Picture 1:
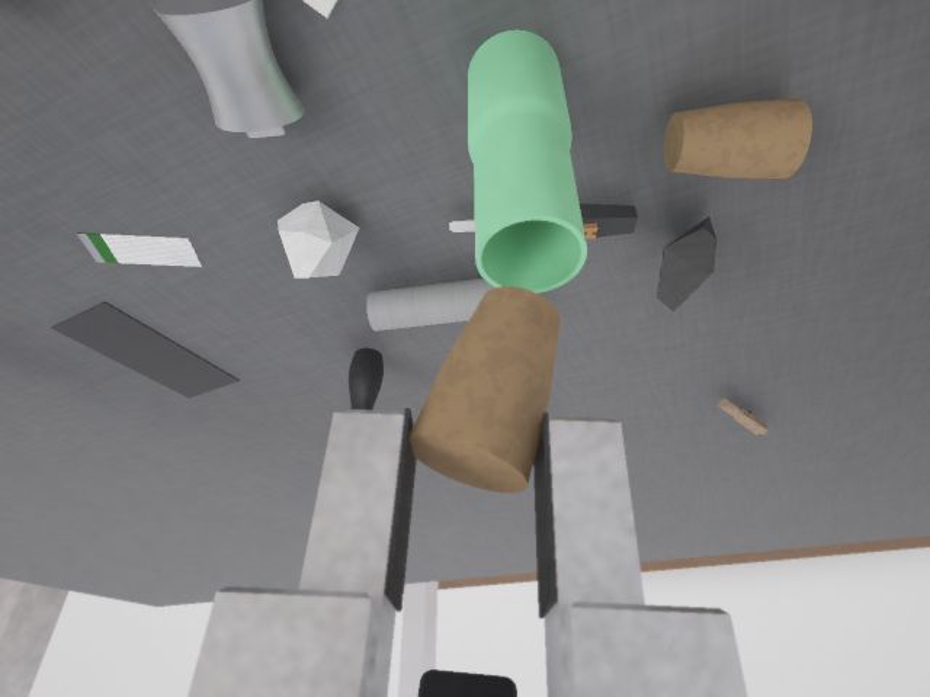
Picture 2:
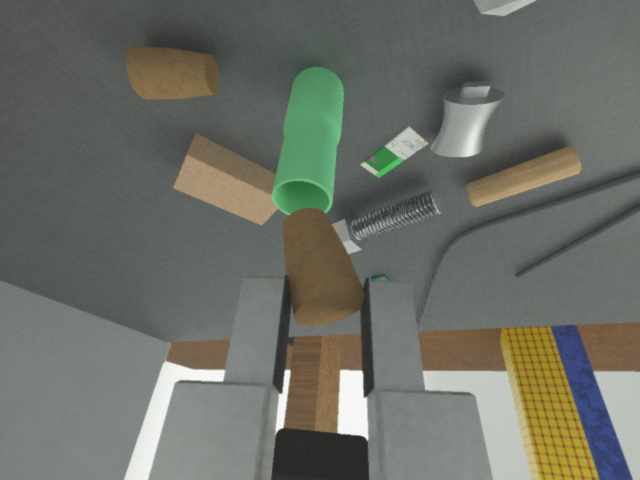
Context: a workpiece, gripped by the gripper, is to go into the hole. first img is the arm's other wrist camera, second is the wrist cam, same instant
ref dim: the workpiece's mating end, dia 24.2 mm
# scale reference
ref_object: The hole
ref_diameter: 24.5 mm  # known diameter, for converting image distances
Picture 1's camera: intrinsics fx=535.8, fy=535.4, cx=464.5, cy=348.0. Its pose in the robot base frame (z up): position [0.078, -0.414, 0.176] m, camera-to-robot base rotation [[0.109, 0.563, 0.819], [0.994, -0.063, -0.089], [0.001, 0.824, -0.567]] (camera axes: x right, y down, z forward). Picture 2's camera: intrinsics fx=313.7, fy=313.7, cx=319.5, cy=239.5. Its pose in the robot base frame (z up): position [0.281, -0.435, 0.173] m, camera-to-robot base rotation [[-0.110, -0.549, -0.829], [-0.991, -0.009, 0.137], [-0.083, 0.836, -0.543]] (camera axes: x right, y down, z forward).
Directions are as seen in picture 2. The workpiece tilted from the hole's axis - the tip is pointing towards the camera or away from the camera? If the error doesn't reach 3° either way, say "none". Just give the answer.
Away
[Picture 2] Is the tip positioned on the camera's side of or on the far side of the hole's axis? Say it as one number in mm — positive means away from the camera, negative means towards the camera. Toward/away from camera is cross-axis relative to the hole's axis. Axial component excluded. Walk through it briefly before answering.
Picture 2: tip at (305, 223), hole at (302, 200)
Picture 1: tip at (520, 312), hole at (530, 258)
Let g be the gap along the axis, d the offset away from picture 2's camera, and s the offset to the right in picture 2
s ≈ 2.8 mm
In picture 2 it looks 9.4 mm out along the axis: 0.77 g + 0.64 d - 0.01 s = 9.4
In picture 1 it looks 12.3 mm out along the axis: 0.72 g - 0.66 d - 0.2 s = 12.3
Solving: g = 14.9 mm, d = -3.2 mm
So: -3.2
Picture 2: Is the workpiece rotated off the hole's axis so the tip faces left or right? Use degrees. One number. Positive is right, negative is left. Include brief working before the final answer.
Tip at (305, 223)
30 mm back along its center line: (324, 285)
If it were straight, that would be at (296, 290)
The difference has a component of 26.5 px right
At about 2.77 px/mm, that's 26.5 / 2.77 = 9.6 mm
Its back end leans asin(9.6 / 30) = 19° that way, so its tip points left
So: -19
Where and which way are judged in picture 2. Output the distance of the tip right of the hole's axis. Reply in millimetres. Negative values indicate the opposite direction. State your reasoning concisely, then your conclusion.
Tip at (305, 223), hole at (302, 200)
Gap along the axis ≈ 14.9 mm
Pushed straight in, it lands at (309, 196)
Its miss has a component of 6.4 px right
Scale that way ≈ 2.26 px/mm
Offset = 6.4 / 2.26 = 2.8 mm
So: 2.8
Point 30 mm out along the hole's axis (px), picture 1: (540, 359)
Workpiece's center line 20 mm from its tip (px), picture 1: (494, 384)
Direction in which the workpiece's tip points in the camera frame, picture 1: [0.33, -0.81, 0.48]
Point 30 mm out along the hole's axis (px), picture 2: (293, 258)
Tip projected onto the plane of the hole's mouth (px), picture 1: (516, 266)
